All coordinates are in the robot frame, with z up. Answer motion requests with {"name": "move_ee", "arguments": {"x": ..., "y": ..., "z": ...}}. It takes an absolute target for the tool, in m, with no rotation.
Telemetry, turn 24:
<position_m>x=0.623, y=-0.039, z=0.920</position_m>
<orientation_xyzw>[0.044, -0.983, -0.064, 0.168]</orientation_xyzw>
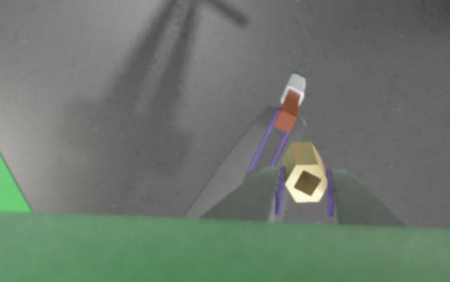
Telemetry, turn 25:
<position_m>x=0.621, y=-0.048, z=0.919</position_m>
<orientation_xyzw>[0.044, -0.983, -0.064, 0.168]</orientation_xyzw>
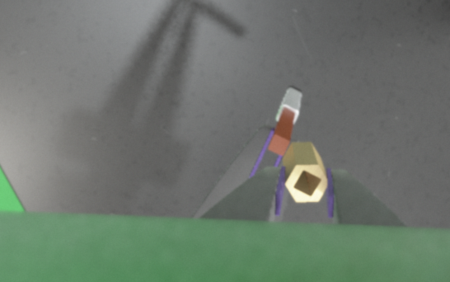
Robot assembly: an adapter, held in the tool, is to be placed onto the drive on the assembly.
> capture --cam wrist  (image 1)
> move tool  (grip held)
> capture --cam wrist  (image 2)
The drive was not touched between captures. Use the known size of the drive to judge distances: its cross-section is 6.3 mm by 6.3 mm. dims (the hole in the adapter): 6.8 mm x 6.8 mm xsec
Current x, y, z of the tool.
x=0.621, y=-0.048, z=0.919

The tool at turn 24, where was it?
x=0.623, y=-0.039, z=0.920

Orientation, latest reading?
[0.044, -0.983, -0.064, 0.168]
